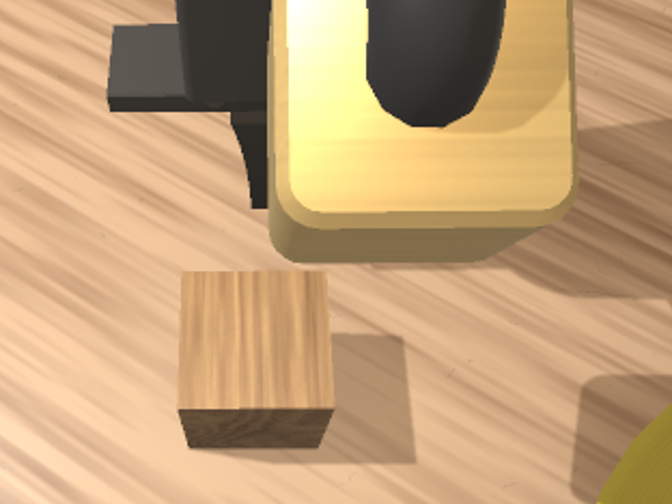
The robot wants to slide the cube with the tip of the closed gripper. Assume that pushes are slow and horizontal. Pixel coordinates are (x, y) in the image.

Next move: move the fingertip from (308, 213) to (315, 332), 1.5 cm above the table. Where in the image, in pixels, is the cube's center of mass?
(253, 365)

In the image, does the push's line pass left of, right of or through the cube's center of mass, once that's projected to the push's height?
Right of it

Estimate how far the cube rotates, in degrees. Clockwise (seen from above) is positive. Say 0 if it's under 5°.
17
